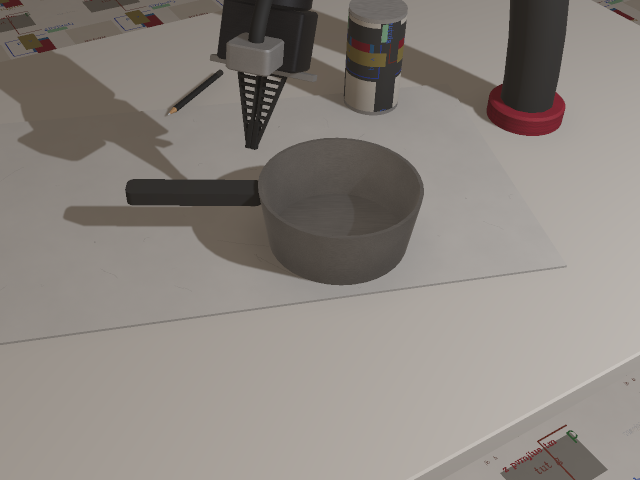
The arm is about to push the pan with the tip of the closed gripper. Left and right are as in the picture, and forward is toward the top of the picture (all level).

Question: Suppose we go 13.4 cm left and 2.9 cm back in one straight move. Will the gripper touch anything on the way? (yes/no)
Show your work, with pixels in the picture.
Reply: Path of the gripper's tip: (251, 148) to (105, 162)
Height above the table: 7.1 cm to 7.1 cm
Nothing is in the way.
Answer: no
